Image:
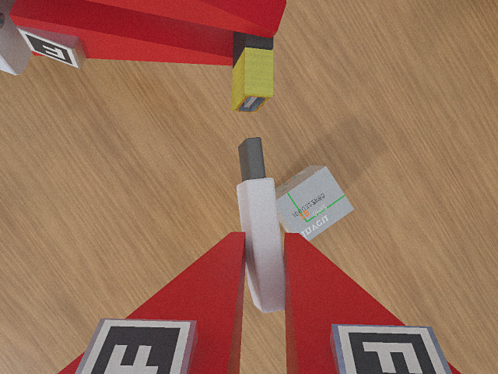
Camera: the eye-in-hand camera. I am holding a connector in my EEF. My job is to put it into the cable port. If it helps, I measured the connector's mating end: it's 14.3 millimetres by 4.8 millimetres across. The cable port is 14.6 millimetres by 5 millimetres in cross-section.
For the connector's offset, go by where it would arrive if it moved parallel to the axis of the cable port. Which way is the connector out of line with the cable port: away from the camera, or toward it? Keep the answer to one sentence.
It is out of line away from the camera.
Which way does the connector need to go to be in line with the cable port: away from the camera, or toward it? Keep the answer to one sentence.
It needs to go toward the camera.
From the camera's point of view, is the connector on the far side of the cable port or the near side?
The far side
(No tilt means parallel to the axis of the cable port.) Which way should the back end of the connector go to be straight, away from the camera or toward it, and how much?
Toward the camera, 2 degrees.
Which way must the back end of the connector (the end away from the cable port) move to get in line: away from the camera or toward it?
Toward it
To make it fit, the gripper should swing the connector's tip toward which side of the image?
Right
